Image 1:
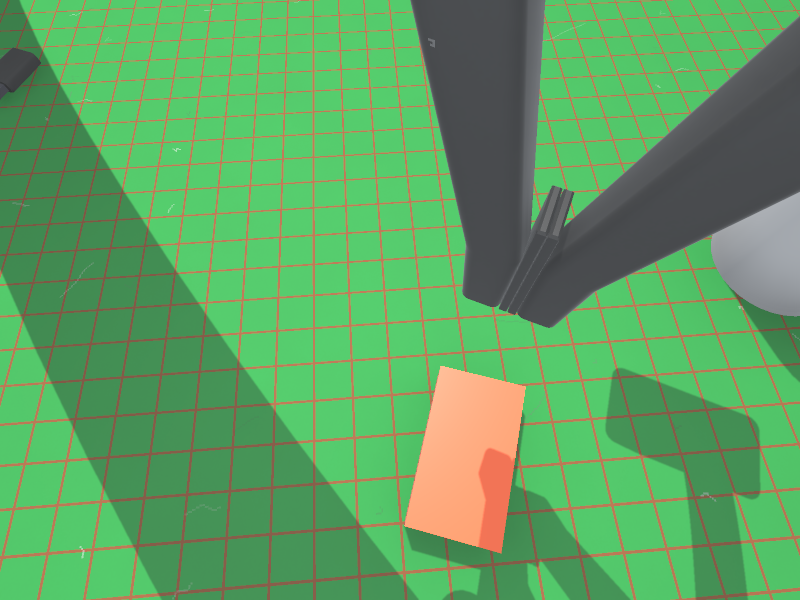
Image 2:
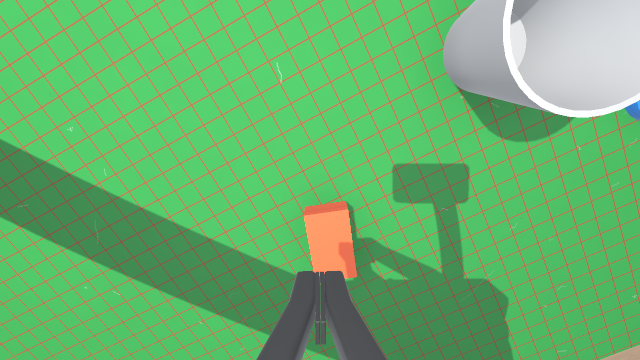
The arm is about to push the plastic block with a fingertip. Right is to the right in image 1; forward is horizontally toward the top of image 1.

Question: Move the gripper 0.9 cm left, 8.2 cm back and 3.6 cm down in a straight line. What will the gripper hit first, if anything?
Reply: Nothing
